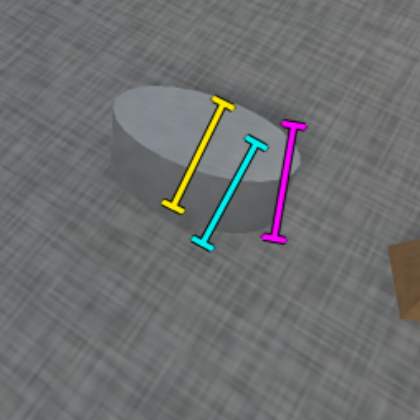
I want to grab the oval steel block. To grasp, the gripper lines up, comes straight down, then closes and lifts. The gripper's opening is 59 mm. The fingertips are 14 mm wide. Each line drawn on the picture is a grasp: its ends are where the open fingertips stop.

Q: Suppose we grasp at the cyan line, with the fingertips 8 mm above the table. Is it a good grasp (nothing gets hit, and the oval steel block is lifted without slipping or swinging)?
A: Yes
